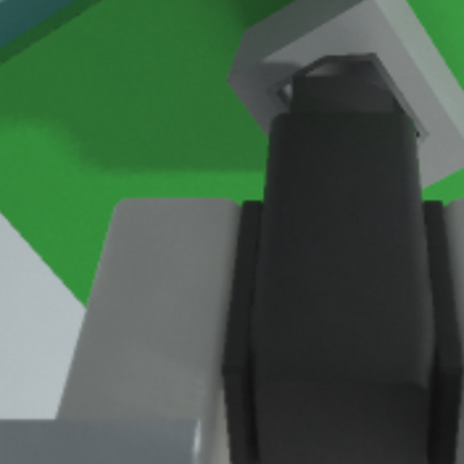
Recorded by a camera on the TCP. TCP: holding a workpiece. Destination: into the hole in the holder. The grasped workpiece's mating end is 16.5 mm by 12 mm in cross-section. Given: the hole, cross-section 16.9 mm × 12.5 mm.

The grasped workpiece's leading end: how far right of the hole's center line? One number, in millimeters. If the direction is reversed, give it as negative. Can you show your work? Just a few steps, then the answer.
Tip at (342, 131), hole at (353, 121)
Gap along the axis ≈ 2.3 mm
Pushed straight in, it lands at (343, 123)
Its miss has a component of 9.6 px left
Scale that way ≈ 7.91 px/mm
Offset = 9.6 / 7.91 = 1.2 mm
So: -1.2
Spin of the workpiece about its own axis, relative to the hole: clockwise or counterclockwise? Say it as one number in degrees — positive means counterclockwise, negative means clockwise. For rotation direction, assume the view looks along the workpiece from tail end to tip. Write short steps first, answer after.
Across its tip, its midline runs from (294, 131) to (391, 131)
Matched to the hole, that would run from (302, 152) to (384, 109)
So it's rolled about 33° clockwise
So: -33
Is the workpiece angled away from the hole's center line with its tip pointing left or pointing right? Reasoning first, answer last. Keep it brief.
Tip at (342, 131)
50 mm back along its center line: (342, 442)
If it were straight, that would be at (311, 395)
The difference has a component of 36.8 px right
At about 11.57 px/mm, that's 36.8 / 11.57 = 3.2 mm
Its tail end leans asin(3.2 / 50) = 4° that way, so its tip points left
So: left
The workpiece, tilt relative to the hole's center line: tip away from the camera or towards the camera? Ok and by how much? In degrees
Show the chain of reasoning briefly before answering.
Tip at (342, 131)
50 mm back along its center line: (342, 442)
If it were straight, that would be at (311, 395)
The difference has a component of 46.3 px away from the camera
At about 8.83 px/mm, that's 46.3 / 8.83 = 5.2 mm
Its tail end leans asin(5.2 / 50) = 6° that way, so its tip points towards the camera
So: 6 deg towards
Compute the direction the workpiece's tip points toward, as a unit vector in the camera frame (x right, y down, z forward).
[0.00, -0.59, 0.81]
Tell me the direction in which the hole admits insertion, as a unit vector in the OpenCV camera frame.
[0.05, -0.49, 0.87]
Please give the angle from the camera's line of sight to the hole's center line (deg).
26
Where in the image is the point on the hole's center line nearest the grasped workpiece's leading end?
(352, 129)
